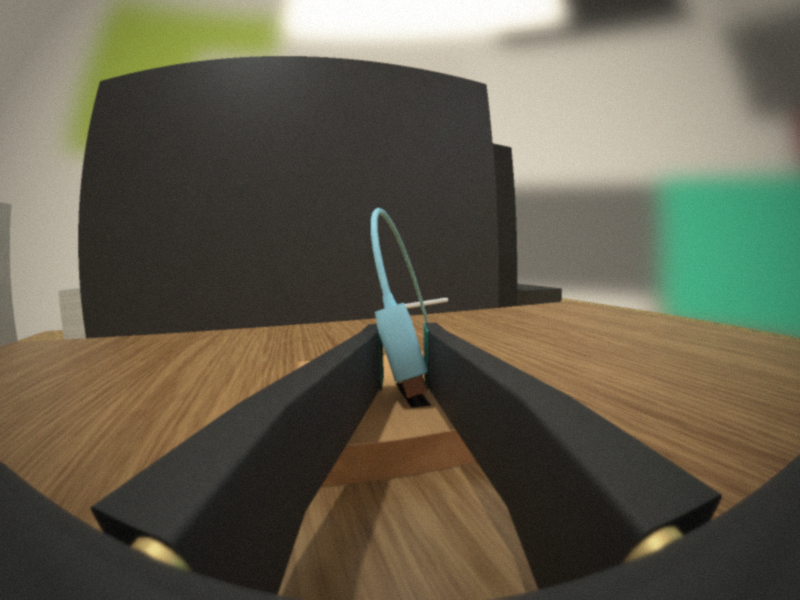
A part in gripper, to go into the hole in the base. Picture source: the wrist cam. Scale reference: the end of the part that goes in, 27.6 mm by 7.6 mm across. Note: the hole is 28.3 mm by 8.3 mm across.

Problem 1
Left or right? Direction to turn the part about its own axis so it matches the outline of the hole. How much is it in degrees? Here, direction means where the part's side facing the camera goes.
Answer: right, 14°
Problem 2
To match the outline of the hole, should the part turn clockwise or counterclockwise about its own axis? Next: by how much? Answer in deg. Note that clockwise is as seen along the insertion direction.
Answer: counterclockwise, 14°
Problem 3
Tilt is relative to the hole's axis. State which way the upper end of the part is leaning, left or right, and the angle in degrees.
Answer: Left, 17 degrees
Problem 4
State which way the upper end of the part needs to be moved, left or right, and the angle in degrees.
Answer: Right, 17 degrees
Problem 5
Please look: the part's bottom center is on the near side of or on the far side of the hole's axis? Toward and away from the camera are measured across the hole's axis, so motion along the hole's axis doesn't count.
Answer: near side
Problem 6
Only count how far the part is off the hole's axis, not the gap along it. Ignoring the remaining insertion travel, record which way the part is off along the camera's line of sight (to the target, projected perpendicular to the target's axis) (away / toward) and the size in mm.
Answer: Toward, 1.7 mm
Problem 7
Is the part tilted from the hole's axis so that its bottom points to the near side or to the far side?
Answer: near side
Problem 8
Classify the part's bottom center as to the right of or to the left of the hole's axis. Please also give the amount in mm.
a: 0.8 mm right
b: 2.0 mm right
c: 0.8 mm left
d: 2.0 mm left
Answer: b
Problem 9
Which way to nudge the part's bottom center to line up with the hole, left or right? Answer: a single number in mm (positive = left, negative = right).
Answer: +2.0
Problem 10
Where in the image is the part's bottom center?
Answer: (416, 387)
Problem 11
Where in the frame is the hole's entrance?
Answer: (411, 393)
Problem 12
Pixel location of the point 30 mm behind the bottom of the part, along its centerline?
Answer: (394, 318)
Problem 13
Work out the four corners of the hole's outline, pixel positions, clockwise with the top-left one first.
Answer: (394, 383), (412, 381), (431, 405), (411, 408)
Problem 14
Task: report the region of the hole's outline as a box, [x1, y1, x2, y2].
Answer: [394, 381, 431, 408]
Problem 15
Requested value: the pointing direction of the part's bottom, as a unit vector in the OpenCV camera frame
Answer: [0.30, 0.95, -0.05]
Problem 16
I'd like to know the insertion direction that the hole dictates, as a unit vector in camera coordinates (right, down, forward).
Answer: [0.03, 0.99, 0.13]
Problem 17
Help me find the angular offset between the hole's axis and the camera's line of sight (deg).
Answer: 67°
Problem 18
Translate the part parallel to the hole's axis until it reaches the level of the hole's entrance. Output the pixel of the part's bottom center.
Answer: (416, 394)
